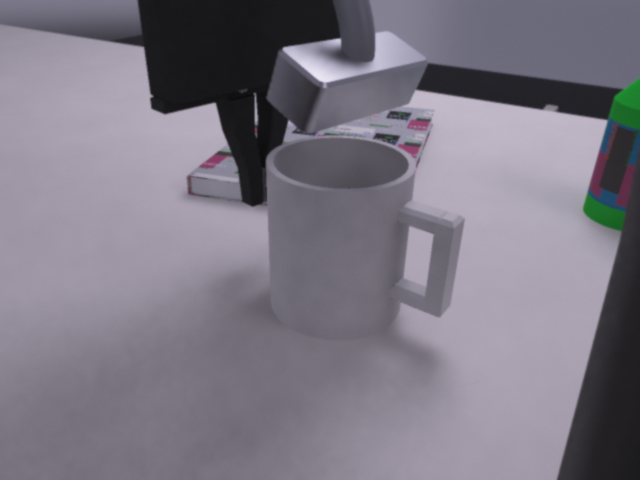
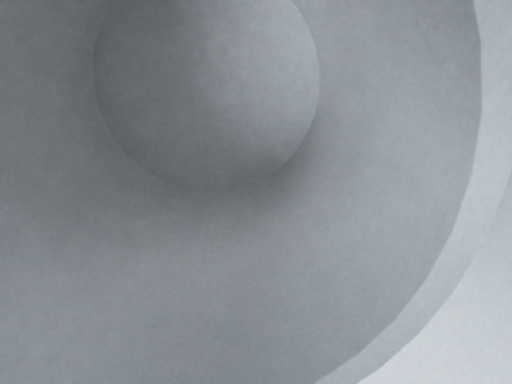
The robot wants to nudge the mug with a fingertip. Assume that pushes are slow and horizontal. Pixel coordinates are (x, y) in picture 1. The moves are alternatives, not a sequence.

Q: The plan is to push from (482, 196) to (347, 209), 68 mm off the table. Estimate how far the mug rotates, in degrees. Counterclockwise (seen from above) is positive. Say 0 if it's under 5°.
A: -43

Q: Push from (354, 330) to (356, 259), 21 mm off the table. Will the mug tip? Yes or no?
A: No

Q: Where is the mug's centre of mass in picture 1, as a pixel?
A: (347, 247)

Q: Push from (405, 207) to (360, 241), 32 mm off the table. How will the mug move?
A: It slides along with almost no turn.
